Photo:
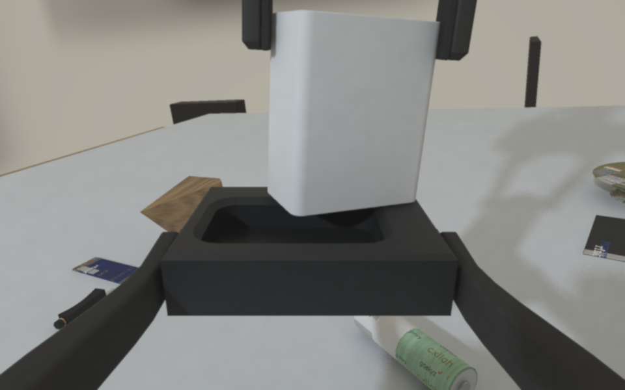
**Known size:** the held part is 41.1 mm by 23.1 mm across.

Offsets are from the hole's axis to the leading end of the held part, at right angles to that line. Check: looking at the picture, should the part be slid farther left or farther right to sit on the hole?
Farther left
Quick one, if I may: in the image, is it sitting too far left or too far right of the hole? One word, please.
right
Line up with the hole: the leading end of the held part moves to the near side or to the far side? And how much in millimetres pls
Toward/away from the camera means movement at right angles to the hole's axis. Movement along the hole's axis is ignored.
Near side, 13.8 mm
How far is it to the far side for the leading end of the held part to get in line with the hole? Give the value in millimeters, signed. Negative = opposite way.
-13.8
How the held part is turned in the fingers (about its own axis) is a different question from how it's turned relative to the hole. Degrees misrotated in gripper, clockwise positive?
-25°
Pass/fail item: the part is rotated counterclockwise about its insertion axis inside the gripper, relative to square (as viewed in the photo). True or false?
True
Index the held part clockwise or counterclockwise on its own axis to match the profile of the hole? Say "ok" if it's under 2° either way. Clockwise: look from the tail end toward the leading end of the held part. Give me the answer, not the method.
Clockwise
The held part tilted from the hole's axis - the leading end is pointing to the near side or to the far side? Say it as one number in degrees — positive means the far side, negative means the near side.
0
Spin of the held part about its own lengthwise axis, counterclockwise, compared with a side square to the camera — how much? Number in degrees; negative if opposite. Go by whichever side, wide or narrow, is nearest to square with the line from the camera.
30
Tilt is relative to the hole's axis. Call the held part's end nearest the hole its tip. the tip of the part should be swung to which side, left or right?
right
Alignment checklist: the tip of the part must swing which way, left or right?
right
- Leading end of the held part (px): (341, 196)
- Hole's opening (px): (293, 216)
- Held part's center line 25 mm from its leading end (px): (348, 113)
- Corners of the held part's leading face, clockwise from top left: (264, 190), (377, 179), (419, 201), (293, 217)
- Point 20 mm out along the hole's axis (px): (293, 145)
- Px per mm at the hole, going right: 3.6
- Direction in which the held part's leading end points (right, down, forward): [-0.05, 0.94, 0.33]
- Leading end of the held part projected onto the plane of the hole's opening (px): (341, 200)
